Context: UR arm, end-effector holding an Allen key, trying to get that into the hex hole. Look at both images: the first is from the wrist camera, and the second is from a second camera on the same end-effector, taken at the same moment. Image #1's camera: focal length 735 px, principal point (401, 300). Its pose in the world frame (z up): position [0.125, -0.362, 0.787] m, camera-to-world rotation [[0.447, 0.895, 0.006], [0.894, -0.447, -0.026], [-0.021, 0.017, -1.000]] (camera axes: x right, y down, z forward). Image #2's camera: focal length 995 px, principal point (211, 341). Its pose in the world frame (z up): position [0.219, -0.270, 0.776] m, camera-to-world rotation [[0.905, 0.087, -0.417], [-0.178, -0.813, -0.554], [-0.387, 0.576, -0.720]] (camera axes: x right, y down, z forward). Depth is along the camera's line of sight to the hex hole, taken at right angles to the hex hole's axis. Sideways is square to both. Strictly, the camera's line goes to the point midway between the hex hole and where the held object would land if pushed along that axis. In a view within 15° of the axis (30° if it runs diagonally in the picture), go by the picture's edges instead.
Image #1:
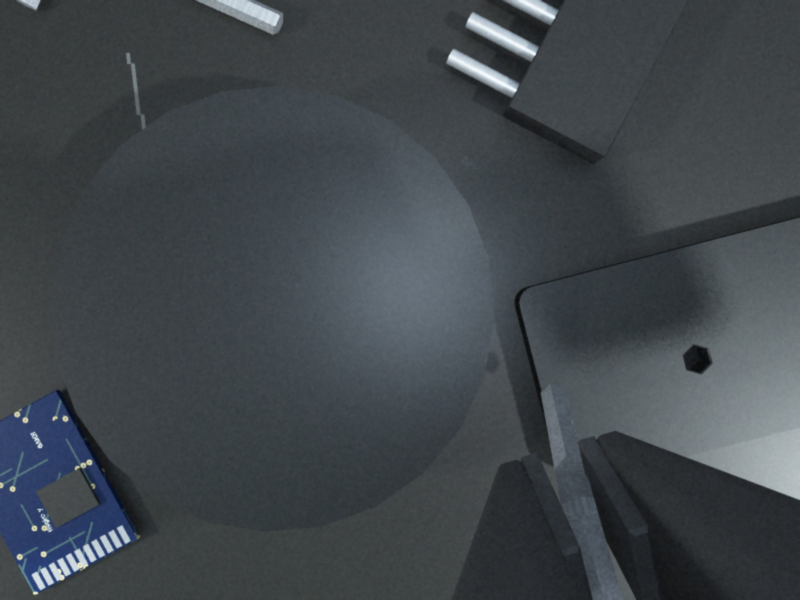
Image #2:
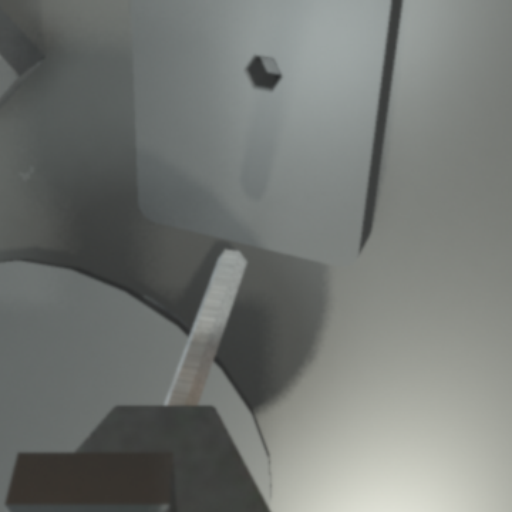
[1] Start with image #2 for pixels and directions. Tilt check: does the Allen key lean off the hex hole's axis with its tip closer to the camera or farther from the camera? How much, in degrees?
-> Closer, 3 degrees
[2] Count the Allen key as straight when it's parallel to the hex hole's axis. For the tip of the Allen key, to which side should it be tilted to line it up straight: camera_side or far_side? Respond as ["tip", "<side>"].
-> ["tip", "far_side"]
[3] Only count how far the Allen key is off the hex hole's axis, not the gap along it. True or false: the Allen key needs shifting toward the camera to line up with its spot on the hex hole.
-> True
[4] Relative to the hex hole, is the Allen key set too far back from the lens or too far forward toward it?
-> Too far back from the lens, 25.7 mm.
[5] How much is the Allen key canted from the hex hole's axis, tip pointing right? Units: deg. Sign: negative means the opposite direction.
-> -11
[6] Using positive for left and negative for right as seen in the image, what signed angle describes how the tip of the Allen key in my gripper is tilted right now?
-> 11°
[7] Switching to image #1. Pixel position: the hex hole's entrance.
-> (697, 359)
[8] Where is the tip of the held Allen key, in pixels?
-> (553, 395)
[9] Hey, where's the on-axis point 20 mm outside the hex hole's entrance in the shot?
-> (744, 371)
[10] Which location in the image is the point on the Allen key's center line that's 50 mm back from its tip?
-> (584, 529)
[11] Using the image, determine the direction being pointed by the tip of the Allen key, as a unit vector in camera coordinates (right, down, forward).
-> [0.13, -0.19, 0.97]
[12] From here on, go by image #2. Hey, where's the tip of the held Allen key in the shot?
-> (233, 259)
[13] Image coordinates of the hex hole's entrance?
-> (263, 73)
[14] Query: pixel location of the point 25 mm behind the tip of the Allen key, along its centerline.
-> (192, 372)
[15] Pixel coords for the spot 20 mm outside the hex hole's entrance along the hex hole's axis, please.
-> (210, 131)
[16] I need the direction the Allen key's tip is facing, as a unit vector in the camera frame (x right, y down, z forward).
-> [0.25, -0.71, 0.65]
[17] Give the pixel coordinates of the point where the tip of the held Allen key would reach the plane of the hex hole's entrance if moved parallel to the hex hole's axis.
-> (247, 239)
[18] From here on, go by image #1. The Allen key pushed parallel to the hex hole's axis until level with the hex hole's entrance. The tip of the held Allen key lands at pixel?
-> (547, 390)
